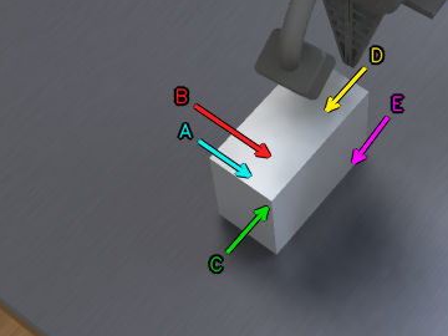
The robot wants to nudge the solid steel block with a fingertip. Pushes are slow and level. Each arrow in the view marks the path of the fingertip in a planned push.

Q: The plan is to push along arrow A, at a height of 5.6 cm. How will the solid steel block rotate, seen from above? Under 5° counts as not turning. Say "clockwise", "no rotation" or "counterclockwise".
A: counterclockwise
